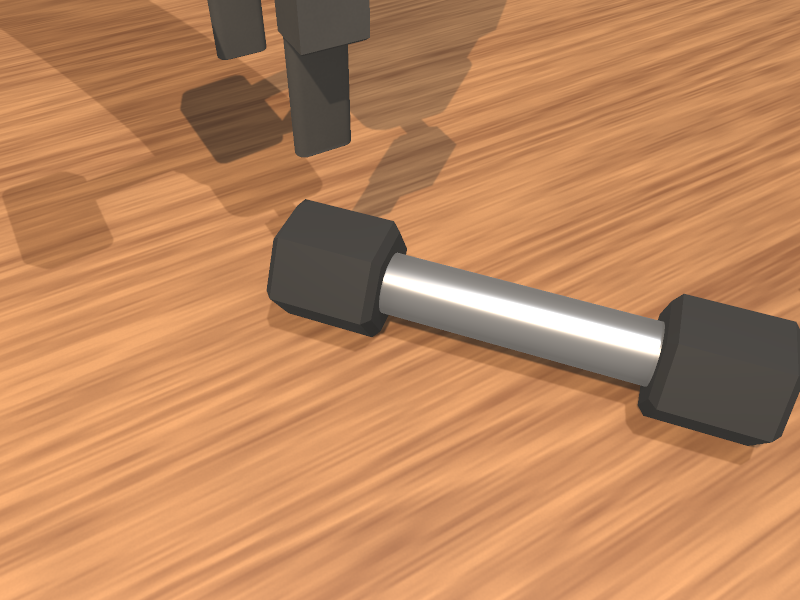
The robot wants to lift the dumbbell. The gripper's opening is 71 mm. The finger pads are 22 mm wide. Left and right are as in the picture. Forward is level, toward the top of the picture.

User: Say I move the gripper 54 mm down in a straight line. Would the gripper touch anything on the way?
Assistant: Yes.
